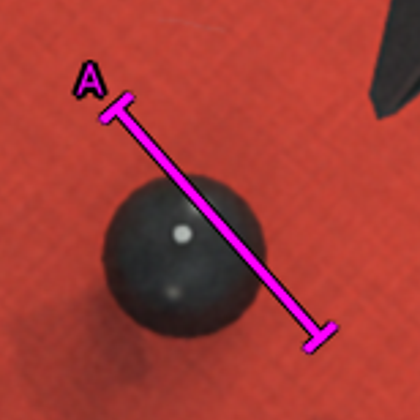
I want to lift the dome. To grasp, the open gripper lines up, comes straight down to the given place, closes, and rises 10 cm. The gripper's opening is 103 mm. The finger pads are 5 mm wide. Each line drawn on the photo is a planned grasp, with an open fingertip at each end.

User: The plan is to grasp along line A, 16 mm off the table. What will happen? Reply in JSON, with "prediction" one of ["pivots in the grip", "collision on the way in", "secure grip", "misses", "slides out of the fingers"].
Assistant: {"prediction": "slides out of the fingers"}
